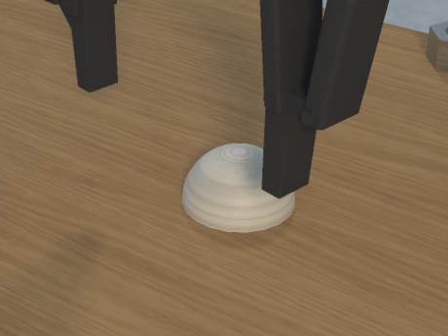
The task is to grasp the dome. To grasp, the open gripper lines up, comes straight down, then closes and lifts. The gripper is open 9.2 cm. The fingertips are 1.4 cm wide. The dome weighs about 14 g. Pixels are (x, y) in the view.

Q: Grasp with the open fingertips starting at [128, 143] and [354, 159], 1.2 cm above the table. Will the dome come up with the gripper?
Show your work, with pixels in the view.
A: Way in: clear.
The fingers overlap it by 0.8 cm from their tips.
They meet a corner or a slope.
That's too steep for friction to hold.
Answer: No
